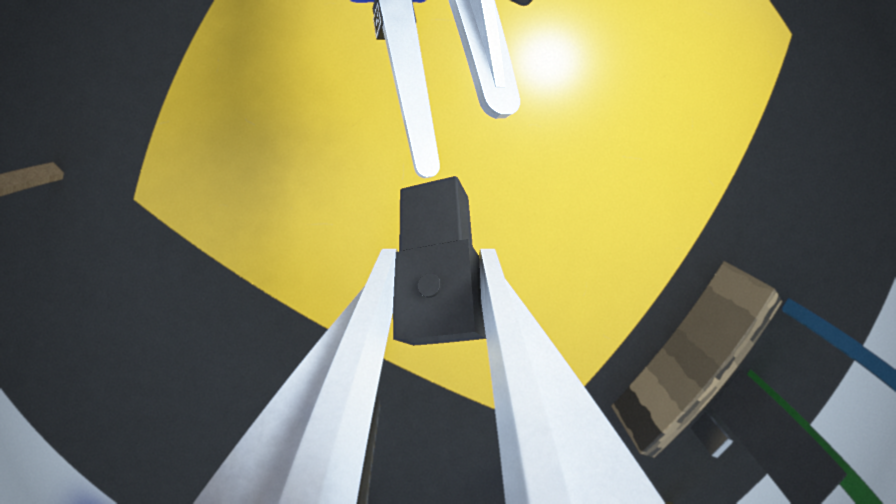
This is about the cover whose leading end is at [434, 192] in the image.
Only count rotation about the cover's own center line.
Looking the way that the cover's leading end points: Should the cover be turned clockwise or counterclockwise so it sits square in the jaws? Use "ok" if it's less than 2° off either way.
Clockwise

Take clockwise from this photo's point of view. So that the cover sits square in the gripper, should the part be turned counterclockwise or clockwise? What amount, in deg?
18° clockwise

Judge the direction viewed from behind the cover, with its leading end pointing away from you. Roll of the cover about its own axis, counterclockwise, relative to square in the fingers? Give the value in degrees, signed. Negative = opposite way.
18

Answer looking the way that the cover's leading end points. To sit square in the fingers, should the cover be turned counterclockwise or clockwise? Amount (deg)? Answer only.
18° clockwise
